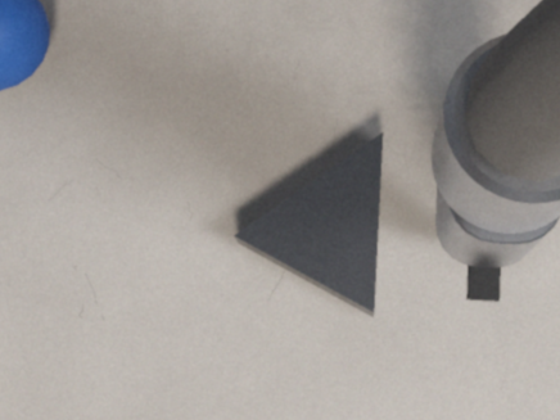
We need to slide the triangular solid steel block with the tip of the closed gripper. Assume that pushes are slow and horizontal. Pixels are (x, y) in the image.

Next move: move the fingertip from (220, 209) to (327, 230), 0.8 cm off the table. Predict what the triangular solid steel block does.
It slides, and turns counterclockwise by about 25° (seen from above).
